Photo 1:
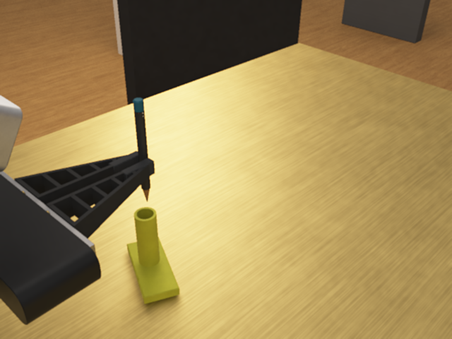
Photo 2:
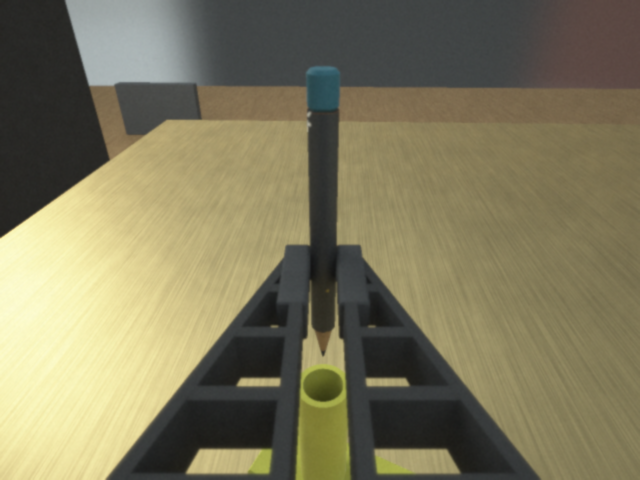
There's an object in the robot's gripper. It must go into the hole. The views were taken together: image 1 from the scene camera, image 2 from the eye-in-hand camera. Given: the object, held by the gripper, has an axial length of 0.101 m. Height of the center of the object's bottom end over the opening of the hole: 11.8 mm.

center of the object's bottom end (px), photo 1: (147, 201)
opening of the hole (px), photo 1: (145, 213)
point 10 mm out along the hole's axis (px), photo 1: (144, 205)
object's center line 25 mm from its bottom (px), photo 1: (145, 178)
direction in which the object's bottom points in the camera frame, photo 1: [-0.02, 0.83, 0.55]
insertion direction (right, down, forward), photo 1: [-0.02, 0.84, 0.55]
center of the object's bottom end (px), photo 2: (323, 355)
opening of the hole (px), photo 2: (323, 384)
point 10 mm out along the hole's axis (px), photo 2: (323, 366)
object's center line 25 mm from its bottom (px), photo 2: (323, 304)
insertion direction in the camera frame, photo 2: [0.00, 0.86, 0.51]
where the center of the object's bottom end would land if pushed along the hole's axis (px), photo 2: (323, 377)
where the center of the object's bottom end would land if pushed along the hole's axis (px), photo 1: (148, 212)
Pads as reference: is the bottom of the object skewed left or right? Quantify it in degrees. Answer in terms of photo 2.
0°
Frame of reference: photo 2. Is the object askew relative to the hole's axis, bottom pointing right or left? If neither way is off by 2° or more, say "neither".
neither
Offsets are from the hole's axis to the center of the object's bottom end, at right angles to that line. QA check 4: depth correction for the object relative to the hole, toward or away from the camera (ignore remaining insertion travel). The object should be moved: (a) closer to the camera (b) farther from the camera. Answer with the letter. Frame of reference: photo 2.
a
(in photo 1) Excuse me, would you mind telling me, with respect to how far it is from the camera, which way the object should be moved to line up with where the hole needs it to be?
Nearer the camera
